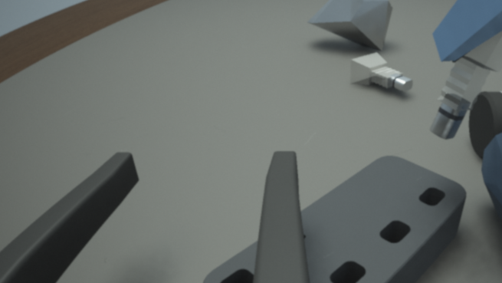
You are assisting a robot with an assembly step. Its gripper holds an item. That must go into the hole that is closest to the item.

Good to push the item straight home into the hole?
No. Tilt the item's tail end 16 degrees left and 13 degrees towards the camera, pivoting on its tip. Twist it 2 degrees counterclockwise, as seen from its tail end. Move the item 0.6 mm right and 4.8 mm towards the camera. Then push it straight in.
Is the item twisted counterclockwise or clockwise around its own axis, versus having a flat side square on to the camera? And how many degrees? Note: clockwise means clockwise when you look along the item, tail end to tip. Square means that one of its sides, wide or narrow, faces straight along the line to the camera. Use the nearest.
Clockwise, 20 degrees
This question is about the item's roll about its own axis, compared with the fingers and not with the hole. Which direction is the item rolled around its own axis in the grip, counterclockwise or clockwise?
Counterclockwise
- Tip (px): (441, 133)
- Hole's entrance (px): (432, 196)
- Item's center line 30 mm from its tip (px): (472, 68)
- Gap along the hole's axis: 29.5 mm
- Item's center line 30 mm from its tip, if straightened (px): (451, 66)
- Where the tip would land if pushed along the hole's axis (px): (432, 189)
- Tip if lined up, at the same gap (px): (442, 139)
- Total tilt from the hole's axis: 21 degrees
